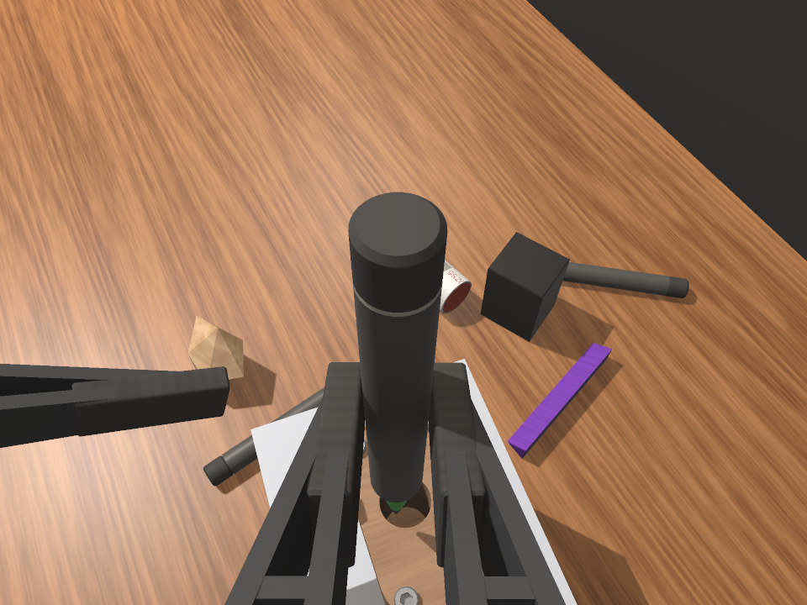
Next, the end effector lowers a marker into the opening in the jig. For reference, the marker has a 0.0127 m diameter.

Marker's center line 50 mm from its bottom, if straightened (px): (390, 449)

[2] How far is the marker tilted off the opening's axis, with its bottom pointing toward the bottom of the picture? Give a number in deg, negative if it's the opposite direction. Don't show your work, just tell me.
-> 2

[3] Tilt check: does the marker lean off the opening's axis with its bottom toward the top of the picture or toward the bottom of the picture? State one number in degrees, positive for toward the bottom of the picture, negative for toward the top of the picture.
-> 2
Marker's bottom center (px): (396, 511)
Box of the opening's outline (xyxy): [379, 475, 431, 527]
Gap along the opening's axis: 8.8 mm
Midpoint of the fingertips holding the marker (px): (396, 395)
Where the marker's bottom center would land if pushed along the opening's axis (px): (396, 519)

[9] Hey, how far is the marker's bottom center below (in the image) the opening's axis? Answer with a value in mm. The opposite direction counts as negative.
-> 5.3

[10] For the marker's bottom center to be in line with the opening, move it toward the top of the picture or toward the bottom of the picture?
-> Up

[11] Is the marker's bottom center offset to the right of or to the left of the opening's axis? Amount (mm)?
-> Left, 2.4 mm

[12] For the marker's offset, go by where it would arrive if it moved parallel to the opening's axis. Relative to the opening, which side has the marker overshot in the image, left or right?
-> Left
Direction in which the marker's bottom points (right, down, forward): [-0.01, 0.57, 0.82]
